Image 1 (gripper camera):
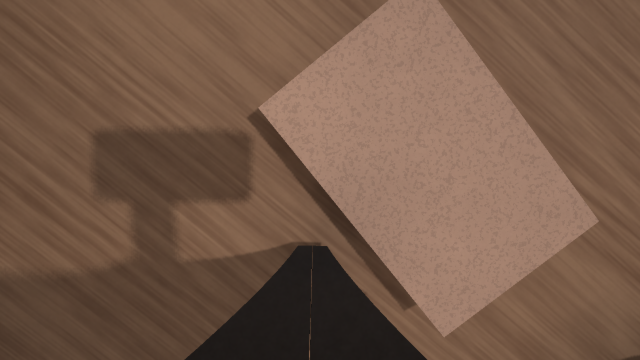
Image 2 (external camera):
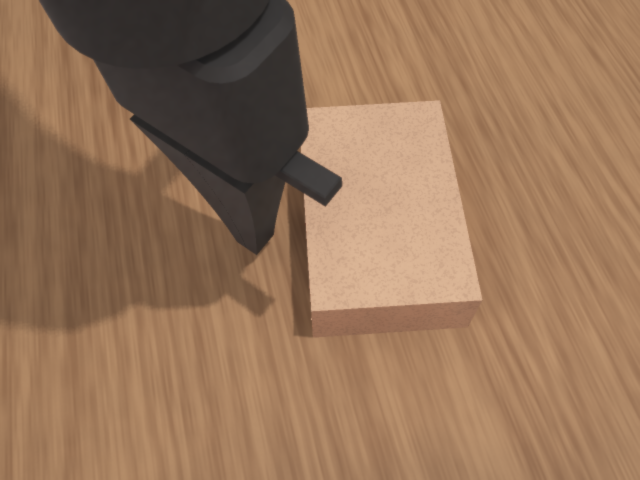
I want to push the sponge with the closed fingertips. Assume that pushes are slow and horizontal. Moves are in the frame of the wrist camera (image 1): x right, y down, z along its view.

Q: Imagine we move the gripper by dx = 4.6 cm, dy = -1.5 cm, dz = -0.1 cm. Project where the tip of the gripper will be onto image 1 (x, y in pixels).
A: (426, 222)

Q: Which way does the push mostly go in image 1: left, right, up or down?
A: right

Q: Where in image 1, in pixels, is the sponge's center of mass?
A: (420, 163)

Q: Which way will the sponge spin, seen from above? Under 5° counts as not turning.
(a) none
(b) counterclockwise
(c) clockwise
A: b
